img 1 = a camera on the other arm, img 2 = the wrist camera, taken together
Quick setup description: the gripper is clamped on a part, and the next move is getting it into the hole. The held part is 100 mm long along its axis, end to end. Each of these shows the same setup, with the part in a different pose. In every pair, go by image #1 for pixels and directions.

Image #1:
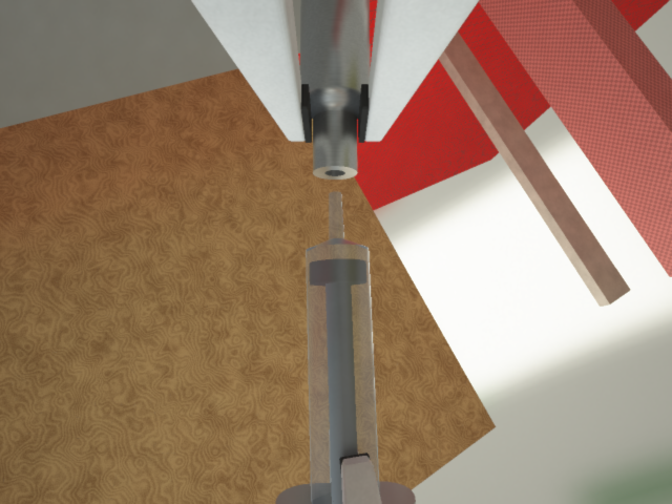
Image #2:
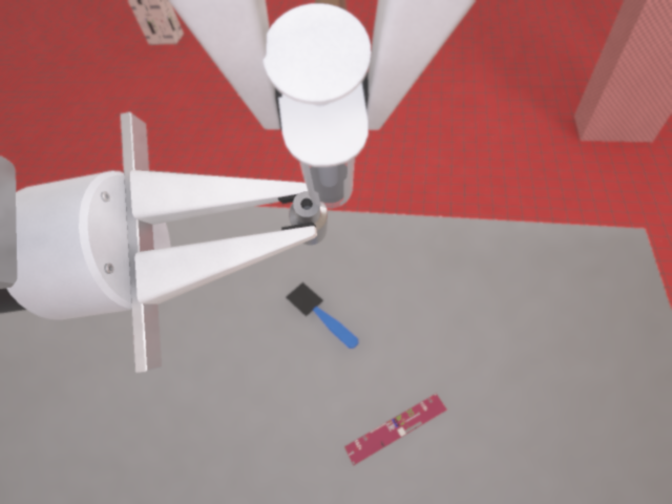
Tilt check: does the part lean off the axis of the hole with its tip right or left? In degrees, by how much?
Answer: left, 2 degrees

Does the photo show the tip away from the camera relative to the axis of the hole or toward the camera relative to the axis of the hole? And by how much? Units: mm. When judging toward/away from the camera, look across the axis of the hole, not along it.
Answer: away, 11.1 mm

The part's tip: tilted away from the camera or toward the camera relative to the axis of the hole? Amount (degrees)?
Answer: away, 3 degrees

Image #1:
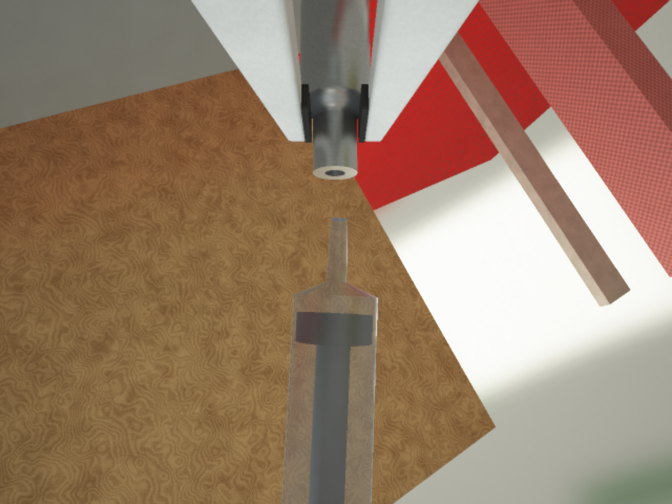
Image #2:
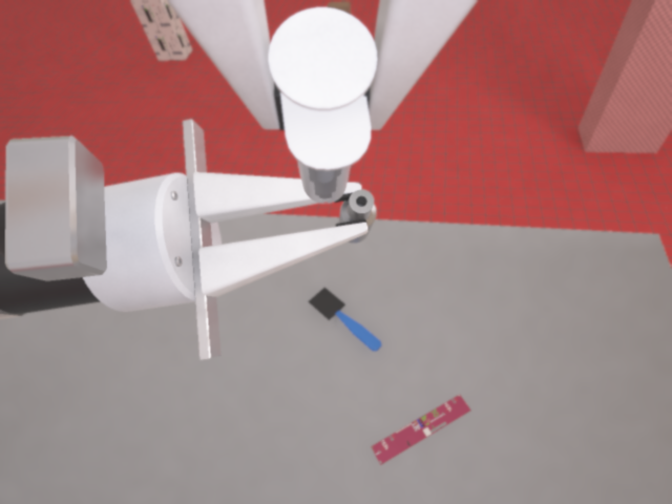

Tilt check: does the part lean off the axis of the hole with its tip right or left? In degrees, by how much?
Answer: right, 3 degrees

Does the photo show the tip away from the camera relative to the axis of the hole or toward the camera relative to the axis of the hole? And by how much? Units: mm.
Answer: toward, 18.0 mm

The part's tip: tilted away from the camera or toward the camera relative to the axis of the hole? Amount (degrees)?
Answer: away, 1 degree

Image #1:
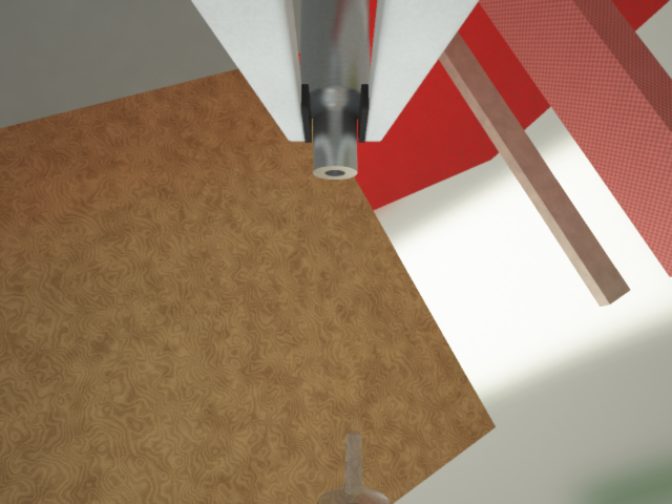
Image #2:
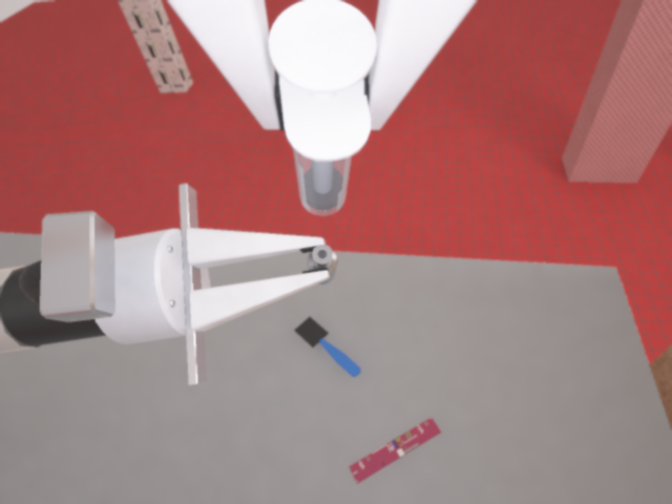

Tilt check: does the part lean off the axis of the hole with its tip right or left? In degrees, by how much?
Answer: 0 degrees

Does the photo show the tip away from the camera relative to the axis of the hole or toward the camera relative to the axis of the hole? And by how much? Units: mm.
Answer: away, 0.9 mm

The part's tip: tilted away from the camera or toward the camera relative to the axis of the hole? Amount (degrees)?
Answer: 0 degrees
